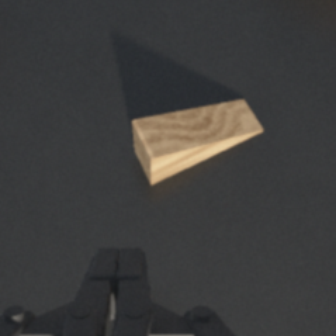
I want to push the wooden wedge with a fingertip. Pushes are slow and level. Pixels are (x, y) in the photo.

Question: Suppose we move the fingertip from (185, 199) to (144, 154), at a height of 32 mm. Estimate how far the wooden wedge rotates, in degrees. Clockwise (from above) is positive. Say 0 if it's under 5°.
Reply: 21
